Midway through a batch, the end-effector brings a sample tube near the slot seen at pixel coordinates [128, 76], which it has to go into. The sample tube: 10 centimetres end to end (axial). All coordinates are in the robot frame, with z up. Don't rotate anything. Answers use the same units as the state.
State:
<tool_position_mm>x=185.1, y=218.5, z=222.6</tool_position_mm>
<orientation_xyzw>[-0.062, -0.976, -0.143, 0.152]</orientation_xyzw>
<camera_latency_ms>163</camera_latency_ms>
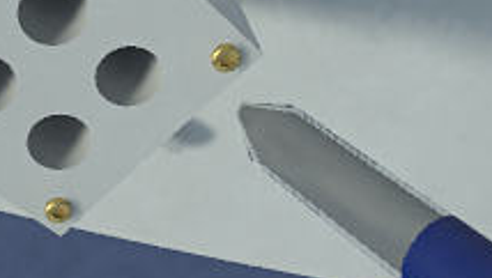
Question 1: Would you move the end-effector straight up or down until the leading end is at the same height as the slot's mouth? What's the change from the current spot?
x=0.0, y=0.0, z=-14.7
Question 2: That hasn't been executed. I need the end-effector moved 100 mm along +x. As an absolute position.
x=285.1, y=218.5, z=222.6
